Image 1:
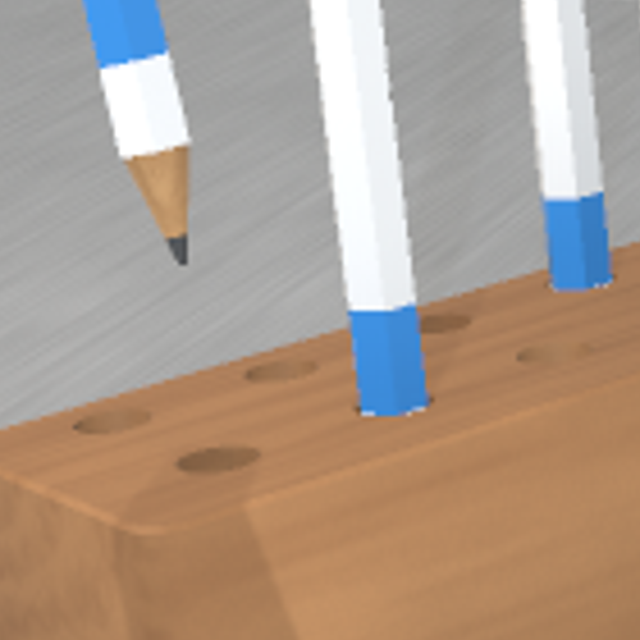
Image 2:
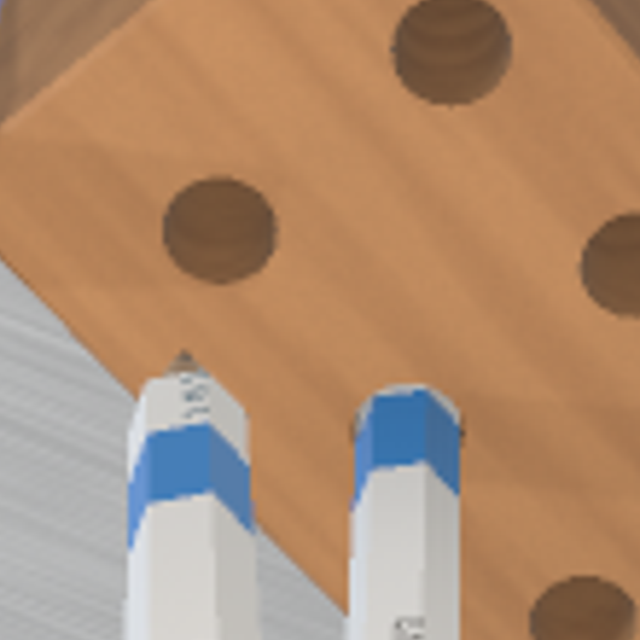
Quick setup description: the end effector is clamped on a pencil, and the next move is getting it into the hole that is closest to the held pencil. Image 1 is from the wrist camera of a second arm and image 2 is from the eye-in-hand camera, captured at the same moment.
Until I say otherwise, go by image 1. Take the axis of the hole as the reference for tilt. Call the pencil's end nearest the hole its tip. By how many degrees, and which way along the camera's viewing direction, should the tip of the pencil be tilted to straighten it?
5° away from the camera

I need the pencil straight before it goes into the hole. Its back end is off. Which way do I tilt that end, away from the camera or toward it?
Toward the camera.

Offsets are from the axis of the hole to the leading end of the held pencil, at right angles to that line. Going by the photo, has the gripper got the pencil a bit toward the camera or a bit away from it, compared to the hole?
A bit toward the camera, 1.3 mm.

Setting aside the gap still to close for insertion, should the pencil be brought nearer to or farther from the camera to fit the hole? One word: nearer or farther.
farther

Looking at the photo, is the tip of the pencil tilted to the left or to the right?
To the right.

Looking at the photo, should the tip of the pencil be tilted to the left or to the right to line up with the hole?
To the left.

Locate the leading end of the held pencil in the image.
[183, 264]

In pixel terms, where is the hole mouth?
[218, 459]

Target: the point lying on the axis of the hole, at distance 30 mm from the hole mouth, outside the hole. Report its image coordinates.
[183, 206]

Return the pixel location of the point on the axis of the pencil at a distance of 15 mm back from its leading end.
[152, 135]

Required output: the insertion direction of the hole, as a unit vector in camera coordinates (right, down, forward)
[0.13, 0.97, 0.22]

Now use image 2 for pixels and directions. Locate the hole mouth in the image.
[219, 231]

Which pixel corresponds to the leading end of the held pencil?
[184, 357]

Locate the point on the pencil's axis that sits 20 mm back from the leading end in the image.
[187, 457]

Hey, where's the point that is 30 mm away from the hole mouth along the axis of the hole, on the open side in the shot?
[198, 403]

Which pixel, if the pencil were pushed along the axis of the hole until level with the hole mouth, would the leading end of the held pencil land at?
[202, 224]

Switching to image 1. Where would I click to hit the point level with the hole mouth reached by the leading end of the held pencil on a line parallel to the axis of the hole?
[211, 463]

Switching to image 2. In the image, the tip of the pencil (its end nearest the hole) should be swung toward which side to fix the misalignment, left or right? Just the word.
right

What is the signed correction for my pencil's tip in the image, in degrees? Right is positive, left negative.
3°
